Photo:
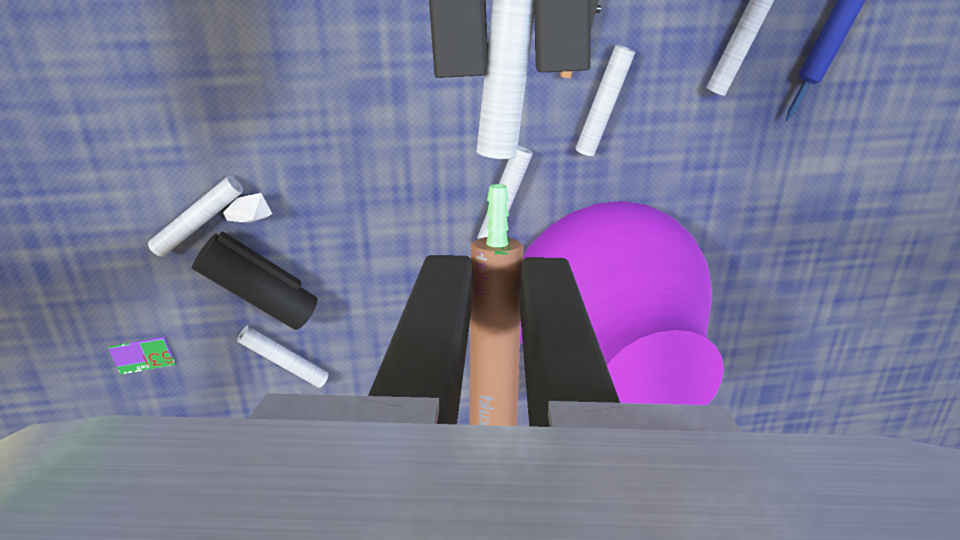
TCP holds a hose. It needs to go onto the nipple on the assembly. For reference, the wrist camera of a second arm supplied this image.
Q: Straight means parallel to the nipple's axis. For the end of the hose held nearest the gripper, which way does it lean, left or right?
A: right
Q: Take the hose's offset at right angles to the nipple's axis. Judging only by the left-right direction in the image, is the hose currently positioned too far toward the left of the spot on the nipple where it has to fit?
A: Yes
